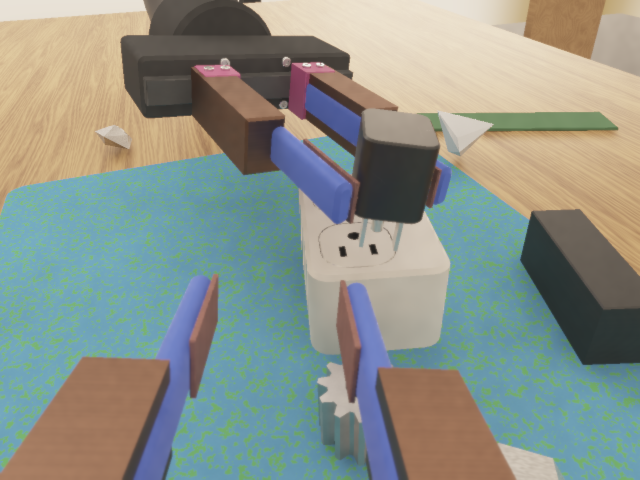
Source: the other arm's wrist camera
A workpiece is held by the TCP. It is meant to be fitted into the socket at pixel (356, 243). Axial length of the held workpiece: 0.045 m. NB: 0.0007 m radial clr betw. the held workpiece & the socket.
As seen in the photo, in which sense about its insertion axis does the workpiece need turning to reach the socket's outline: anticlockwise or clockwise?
anticlockwise

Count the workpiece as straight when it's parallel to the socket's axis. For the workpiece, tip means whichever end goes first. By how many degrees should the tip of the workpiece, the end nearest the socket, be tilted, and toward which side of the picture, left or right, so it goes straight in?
8° to the right

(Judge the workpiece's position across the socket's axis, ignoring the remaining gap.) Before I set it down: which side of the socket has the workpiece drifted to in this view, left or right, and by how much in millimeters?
Right, 8.1 millimeters

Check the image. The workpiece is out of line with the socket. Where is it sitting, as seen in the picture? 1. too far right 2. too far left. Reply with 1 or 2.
1

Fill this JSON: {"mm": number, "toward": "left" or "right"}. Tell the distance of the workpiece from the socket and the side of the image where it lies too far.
{"mm": 8.1, "toward": "right"}

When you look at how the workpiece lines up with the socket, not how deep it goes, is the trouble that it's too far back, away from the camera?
No

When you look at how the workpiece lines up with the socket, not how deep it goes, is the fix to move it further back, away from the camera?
Yes
